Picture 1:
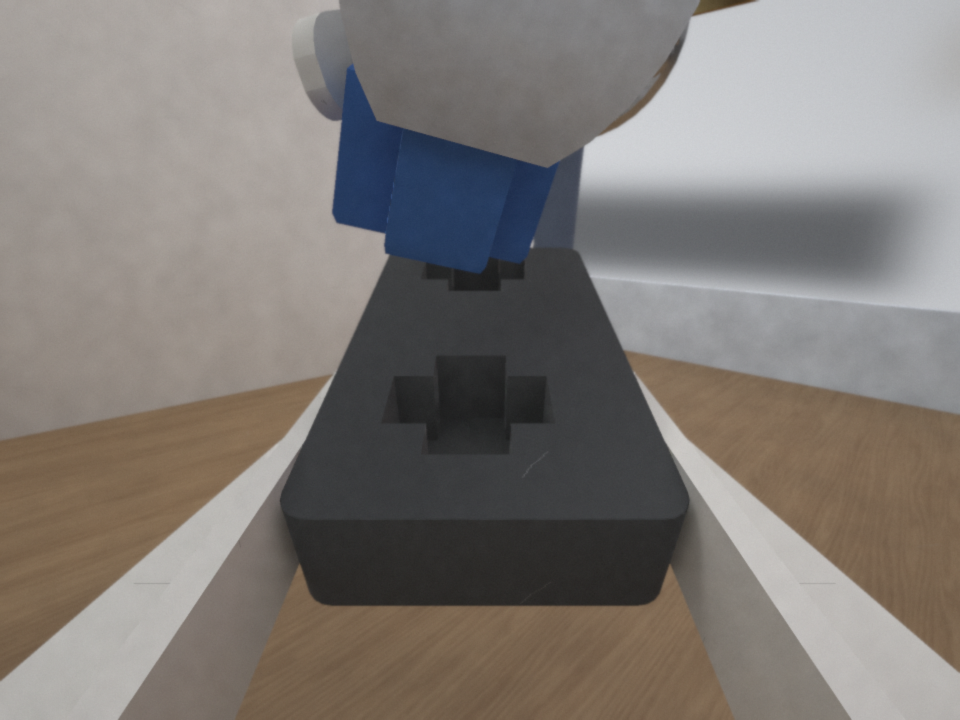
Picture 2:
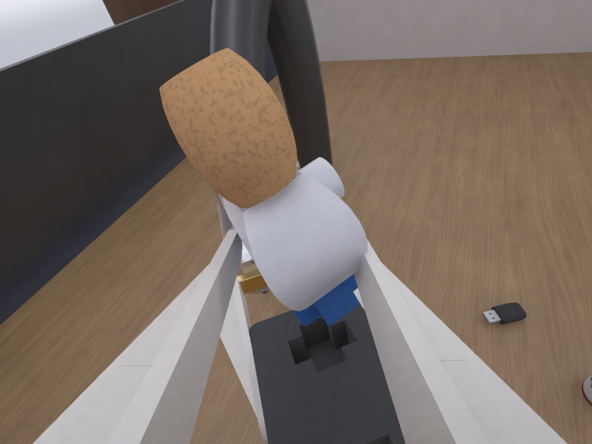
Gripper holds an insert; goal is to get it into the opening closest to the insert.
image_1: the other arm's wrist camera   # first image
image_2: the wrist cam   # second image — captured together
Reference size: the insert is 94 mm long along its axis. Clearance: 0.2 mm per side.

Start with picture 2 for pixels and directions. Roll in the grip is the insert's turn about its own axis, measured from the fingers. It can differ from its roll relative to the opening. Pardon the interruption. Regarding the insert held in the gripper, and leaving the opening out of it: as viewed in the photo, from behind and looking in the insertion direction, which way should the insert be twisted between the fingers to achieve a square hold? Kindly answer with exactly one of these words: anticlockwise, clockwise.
clockwise

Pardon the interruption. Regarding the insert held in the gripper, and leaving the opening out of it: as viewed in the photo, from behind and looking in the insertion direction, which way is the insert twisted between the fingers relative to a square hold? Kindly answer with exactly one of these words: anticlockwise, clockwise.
anticlockwise

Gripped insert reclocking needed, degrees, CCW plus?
-23°

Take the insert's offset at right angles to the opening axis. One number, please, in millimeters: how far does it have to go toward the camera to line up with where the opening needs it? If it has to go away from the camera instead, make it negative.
-5.4 mm

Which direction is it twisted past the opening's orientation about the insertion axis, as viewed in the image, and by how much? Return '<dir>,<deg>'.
counterclockwise,7

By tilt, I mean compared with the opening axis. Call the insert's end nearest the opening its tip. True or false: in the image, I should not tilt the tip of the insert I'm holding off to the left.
False

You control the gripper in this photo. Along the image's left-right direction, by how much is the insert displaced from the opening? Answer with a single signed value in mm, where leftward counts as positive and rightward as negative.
-7.2 mm

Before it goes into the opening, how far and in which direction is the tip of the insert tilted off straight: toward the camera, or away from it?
2° away from the camera
